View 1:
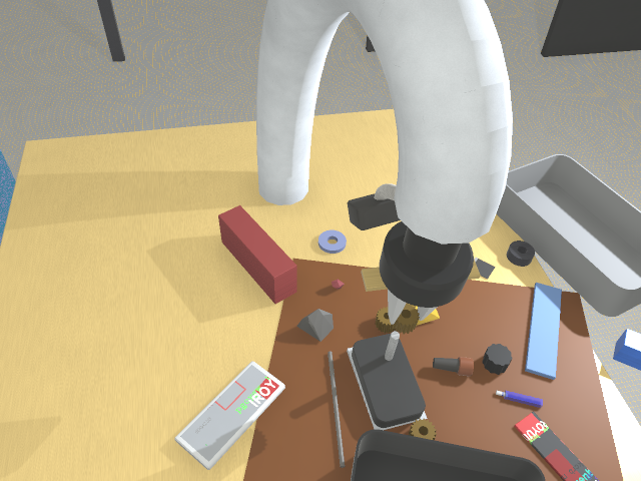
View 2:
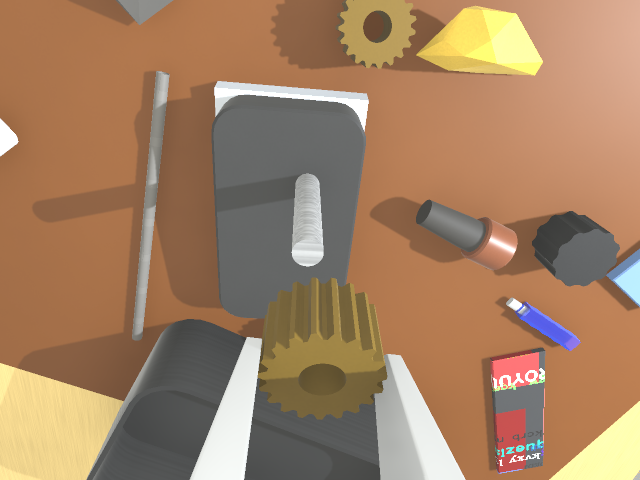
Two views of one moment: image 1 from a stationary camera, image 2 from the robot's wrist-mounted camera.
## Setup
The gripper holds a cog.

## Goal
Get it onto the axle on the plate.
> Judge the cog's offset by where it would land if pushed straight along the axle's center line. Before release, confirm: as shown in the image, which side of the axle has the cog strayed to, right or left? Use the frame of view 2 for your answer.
Right

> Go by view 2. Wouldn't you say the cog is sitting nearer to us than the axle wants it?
No

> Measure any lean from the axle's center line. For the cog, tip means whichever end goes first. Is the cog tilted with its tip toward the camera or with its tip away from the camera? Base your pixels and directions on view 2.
It's tilted 2° with its tip toward the camera.

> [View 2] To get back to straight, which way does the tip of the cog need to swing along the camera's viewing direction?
Away from the camera

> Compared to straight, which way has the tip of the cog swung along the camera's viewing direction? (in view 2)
Toward the camera
